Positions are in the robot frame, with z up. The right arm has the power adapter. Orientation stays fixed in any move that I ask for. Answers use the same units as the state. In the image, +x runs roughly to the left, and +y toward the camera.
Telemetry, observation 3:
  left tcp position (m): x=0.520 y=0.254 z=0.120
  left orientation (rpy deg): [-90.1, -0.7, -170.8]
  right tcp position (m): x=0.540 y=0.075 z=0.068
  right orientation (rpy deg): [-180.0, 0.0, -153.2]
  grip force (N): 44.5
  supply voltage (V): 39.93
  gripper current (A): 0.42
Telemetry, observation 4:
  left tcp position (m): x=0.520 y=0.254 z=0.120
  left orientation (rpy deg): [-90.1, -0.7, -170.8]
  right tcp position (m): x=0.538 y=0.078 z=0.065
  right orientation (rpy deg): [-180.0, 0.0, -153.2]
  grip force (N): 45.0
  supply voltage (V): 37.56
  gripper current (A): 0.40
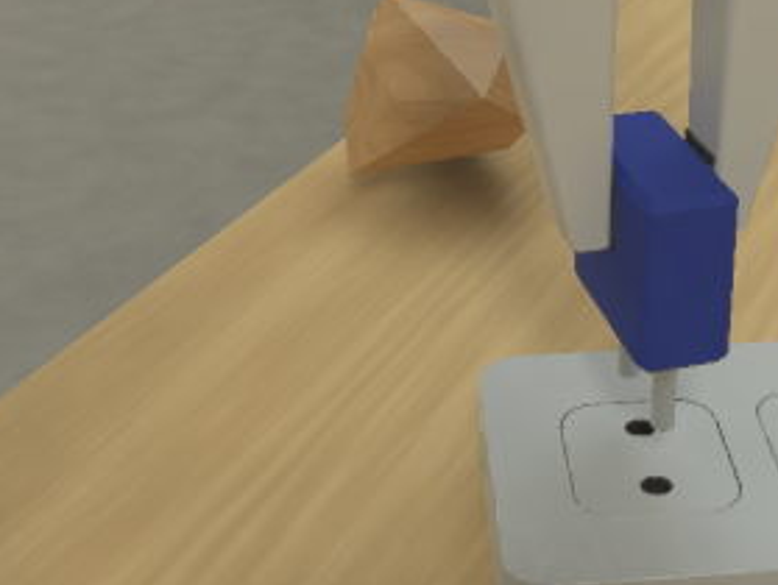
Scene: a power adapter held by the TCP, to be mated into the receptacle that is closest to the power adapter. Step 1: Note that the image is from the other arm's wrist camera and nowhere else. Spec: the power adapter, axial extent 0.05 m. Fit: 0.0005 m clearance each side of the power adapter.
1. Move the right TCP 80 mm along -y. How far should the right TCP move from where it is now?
x=0.000 y=-0.080 z=0.000

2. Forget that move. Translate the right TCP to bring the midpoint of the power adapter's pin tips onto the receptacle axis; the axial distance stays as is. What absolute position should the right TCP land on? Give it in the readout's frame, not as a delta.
x=0.537 y=0.082 z=0.065
